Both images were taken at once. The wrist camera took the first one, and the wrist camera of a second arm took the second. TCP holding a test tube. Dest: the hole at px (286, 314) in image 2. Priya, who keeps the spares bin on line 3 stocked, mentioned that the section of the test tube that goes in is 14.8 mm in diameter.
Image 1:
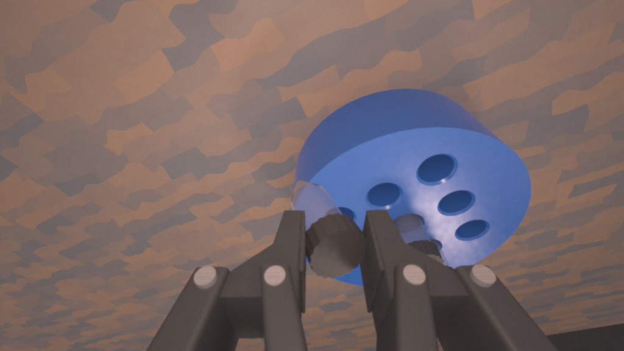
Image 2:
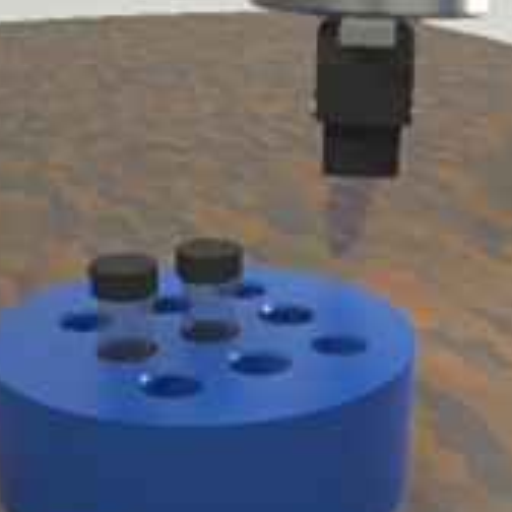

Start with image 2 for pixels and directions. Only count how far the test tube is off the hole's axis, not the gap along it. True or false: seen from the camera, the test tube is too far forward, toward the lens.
False
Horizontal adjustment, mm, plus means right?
-15.0 mm
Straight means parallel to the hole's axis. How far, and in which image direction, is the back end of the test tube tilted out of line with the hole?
9.6° to the right
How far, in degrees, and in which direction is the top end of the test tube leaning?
9.6° to the right
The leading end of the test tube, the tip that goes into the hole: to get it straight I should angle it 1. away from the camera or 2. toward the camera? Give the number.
2
